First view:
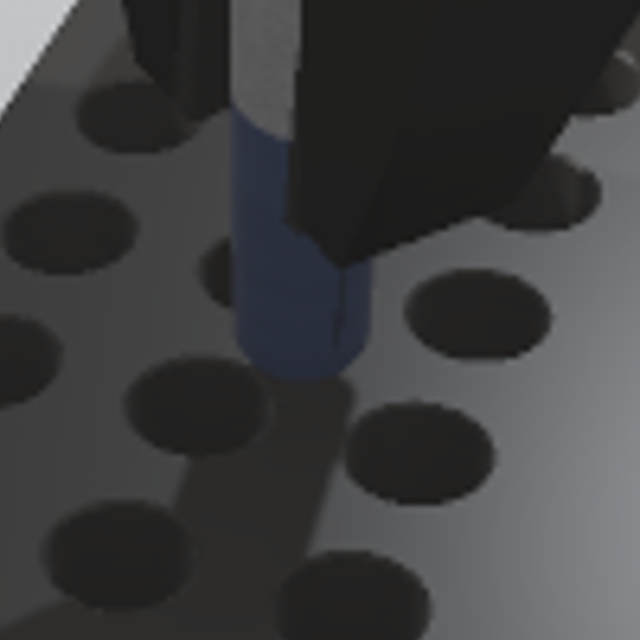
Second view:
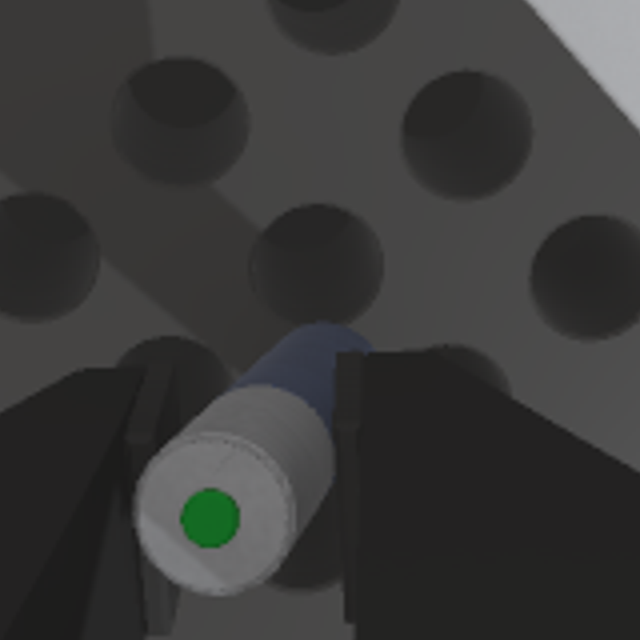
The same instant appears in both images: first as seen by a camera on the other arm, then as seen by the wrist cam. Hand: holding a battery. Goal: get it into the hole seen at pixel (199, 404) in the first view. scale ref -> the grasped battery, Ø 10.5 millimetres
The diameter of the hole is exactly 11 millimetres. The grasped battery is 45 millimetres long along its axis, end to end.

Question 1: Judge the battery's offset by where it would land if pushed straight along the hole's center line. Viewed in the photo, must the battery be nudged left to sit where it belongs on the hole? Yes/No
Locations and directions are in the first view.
Yes

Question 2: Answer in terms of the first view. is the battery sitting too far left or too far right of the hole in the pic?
too far right

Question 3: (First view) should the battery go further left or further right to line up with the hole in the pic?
further left

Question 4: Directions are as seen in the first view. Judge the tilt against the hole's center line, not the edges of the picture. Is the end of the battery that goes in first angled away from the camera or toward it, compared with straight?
away

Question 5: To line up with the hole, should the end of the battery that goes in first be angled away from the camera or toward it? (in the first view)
toward

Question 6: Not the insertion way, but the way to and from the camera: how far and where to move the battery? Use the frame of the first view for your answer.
5 mm closer to the camera

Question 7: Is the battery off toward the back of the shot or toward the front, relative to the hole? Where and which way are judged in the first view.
Toward the back
